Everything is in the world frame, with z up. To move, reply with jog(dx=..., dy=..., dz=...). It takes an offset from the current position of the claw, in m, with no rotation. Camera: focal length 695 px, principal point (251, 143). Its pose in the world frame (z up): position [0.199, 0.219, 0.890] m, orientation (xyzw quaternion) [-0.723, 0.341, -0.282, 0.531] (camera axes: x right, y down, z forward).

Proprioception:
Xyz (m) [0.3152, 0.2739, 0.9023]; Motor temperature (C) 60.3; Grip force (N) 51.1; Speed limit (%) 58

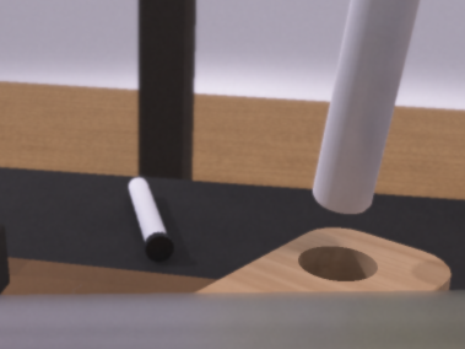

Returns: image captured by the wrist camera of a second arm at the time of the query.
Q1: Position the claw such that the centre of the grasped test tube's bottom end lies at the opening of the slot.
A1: jog(dx=-0.0062, dy=-0.0038, dz=-0.0109)
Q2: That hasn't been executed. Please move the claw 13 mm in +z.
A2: jog(dx=0.0000, dy=0.0000, dz=0.0130)
